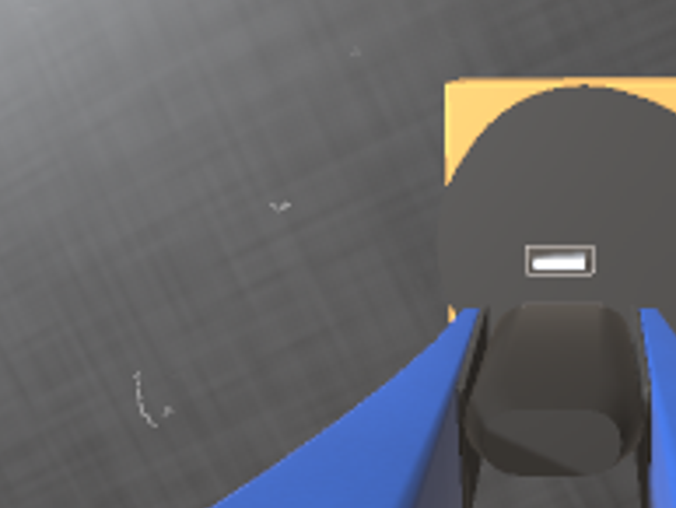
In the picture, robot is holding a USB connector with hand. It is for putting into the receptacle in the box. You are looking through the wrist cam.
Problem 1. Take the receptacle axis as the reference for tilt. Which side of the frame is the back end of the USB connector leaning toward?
Left
